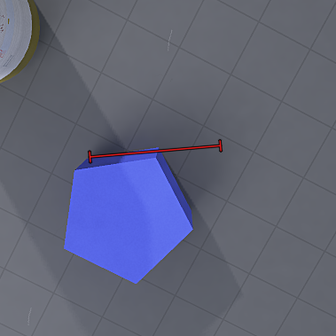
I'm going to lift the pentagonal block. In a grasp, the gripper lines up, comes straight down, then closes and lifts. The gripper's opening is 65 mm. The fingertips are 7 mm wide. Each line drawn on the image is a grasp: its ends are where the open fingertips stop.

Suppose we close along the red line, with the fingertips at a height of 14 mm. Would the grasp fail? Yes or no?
Yes
